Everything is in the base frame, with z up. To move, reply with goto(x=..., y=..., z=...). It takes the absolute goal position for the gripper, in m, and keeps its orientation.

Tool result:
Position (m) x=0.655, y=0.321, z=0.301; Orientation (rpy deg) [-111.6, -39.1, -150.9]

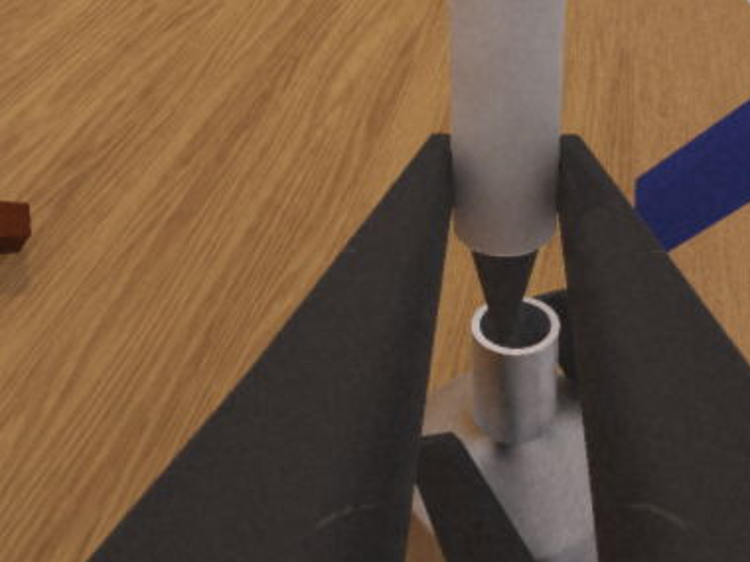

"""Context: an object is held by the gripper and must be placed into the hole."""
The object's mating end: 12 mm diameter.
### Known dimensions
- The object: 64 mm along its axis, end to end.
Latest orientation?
[-111.6, -39.1, -150.9]
